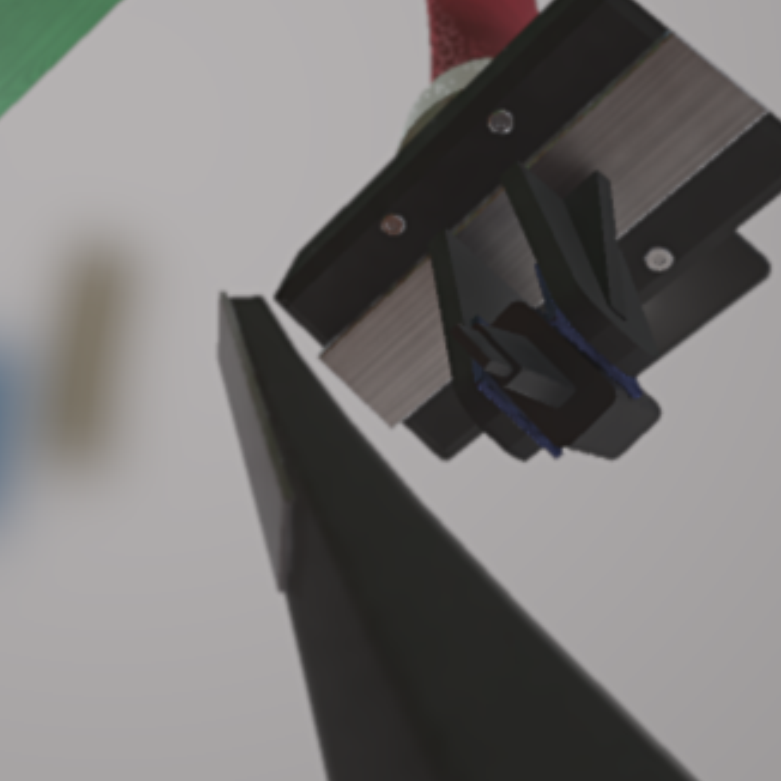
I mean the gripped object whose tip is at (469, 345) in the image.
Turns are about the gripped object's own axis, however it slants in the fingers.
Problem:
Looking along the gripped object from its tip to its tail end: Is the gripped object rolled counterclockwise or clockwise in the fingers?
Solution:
Counterclockwise

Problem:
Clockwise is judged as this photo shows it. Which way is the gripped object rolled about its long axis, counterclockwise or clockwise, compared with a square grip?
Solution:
Counterclockwise

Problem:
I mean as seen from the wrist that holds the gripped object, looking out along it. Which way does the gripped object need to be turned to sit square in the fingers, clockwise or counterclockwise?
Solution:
Counterclockwise
